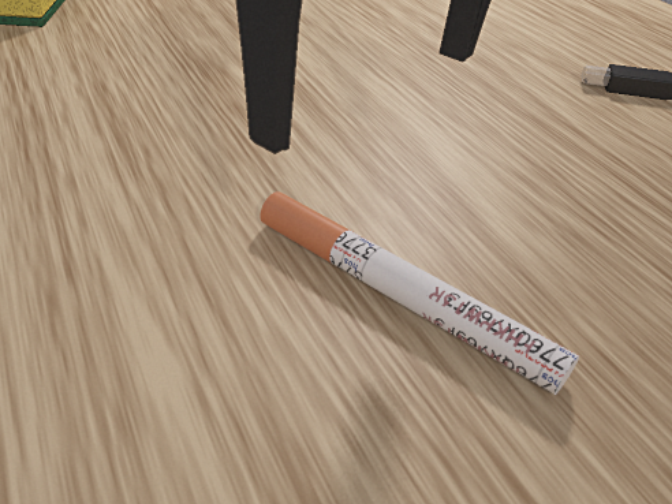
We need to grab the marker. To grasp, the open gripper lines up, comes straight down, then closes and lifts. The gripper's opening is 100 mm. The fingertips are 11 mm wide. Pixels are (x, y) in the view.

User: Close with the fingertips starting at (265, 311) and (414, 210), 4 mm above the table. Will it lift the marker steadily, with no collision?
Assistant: Yes
